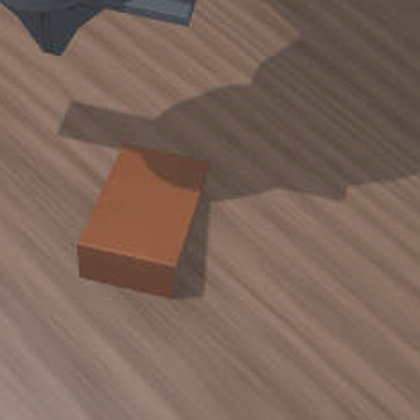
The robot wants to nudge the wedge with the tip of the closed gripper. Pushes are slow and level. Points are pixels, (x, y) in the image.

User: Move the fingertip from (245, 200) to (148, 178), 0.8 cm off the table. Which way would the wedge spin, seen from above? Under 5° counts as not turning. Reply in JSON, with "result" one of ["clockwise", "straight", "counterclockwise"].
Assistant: {"result": "counterclockwise"}
